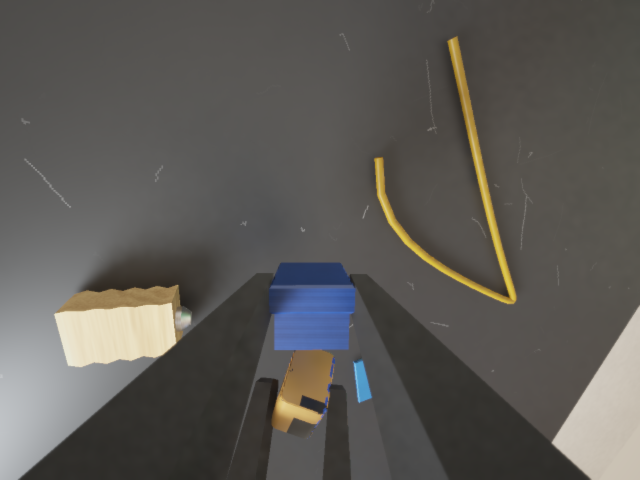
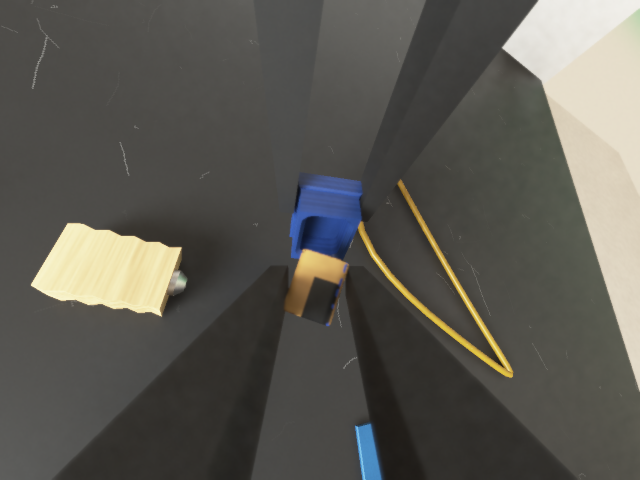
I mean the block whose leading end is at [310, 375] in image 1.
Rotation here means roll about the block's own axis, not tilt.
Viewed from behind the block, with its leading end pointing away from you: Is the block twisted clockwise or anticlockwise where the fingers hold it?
Anticlockwise
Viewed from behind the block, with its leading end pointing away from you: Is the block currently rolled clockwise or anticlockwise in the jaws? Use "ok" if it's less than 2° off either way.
Anticlockwise
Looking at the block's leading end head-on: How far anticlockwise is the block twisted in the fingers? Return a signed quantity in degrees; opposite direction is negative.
-4.1
